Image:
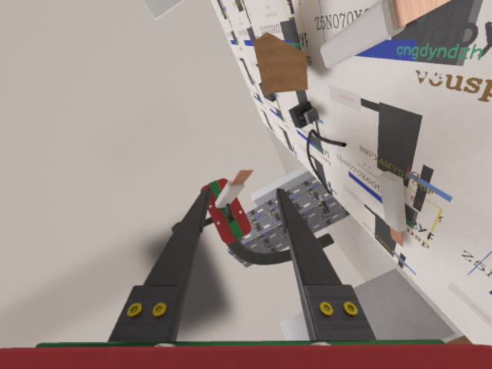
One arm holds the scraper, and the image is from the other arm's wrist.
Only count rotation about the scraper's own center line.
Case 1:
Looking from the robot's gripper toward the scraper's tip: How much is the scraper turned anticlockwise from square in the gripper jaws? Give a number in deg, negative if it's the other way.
15
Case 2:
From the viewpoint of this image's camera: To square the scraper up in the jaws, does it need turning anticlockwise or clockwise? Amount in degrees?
Anticlockwise, 15°
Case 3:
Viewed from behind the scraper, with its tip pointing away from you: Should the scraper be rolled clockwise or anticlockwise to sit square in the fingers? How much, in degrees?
Clockwise, 15°
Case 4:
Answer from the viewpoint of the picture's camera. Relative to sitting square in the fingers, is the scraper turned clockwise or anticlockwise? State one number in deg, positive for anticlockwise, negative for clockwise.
-15
